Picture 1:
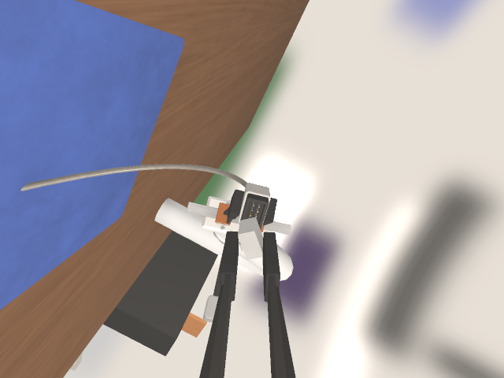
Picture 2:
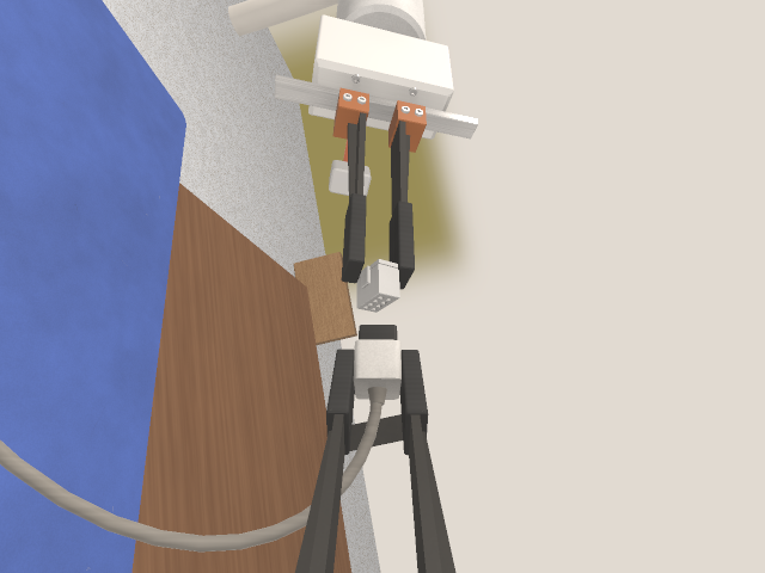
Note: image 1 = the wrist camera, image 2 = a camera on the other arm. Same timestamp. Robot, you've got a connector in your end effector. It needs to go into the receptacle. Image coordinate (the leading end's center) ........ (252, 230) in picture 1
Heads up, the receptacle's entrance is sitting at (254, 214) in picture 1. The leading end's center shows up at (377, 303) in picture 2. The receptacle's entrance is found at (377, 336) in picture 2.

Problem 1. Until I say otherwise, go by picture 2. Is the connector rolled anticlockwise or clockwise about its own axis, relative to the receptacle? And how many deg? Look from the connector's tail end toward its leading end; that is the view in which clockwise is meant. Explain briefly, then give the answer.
Across its leading end, its midline runs from (367, 301) to (388, 305)
Matched to the receptacle, that would run from (365, 303) to (390, 303)
So it's rolled about 31° anticlockwise
So: Anticlockwise, 31°
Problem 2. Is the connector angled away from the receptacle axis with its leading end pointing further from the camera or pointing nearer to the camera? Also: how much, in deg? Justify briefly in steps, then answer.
Leading end at (377, 303)
10 mm back along its center line: (377, 283)
If it were straight, that would be at (378, 284)
The difference has a component of 1.2 px nearer to the camera
At about 1.13 px/mm, that's 1.2 / 1.13 = 1.1 mm
Its tail end leans asin(1.1 / 10) = 6° that way, so its leading end points further from the camera
So: Further, 6°
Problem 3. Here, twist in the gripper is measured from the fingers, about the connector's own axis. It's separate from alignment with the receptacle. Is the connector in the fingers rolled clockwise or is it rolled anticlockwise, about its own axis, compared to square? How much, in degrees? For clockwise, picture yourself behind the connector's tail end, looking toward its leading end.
Anticlockwise, 18°
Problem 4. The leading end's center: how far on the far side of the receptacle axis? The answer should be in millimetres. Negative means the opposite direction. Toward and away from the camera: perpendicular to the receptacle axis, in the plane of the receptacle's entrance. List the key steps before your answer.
Picture 2: leading end at (377, 303), receptacle at (377, 336)
Picture 1: leading end at (252, 230), receptacle at (254, 214)
Let g be the gap along the axis, d the offset away from picture 2's camera, and s the offset to the right in picture 2
s ≈ -0.2 mm
In picture 2 it looks 14.9 mm out along the axis: 0.91 g - 0.42 d = 14.9
In picture 1 it looks 10.3 mm out along the axis: 0.48 g - 0.85 d + 0.21 s = 10.3
Solving: g = 14.6 mm, d = -4.0 mm
So: -4.0
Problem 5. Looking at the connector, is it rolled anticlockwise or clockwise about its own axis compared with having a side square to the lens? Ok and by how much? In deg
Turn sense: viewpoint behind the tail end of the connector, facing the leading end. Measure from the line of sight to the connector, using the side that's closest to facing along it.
Anticlockwise, 32°
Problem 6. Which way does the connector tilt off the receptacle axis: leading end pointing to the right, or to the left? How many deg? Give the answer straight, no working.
Right, 2°
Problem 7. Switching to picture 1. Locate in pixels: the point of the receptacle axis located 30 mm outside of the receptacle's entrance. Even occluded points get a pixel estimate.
(254, 237)
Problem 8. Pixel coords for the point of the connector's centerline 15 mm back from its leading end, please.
(250, 244)
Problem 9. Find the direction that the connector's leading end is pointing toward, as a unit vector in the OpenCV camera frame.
[0.07, -0.48, 0.87]
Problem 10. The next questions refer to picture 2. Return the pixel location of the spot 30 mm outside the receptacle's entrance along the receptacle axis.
(378, 279)
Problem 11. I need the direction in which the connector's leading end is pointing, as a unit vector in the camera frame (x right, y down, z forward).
[0.03, 0.91, -0.42]
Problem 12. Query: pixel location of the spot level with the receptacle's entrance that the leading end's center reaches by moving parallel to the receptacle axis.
(377, 332)
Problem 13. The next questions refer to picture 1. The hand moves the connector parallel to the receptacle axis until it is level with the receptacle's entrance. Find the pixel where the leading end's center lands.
(252, 219)
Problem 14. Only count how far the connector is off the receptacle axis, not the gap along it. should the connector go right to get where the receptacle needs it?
yes
